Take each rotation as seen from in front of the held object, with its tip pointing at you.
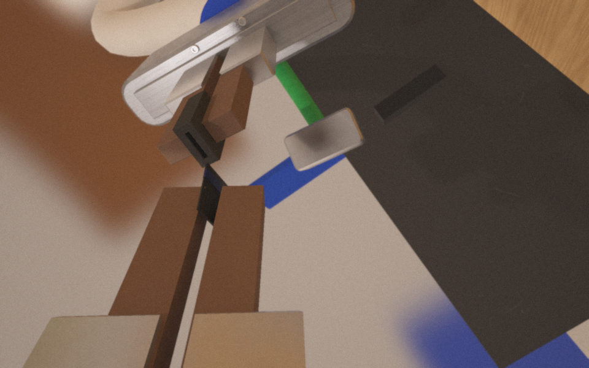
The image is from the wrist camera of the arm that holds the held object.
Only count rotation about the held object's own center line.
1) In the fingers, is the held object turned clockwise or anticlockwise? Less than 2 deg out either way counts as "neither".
Clockwise
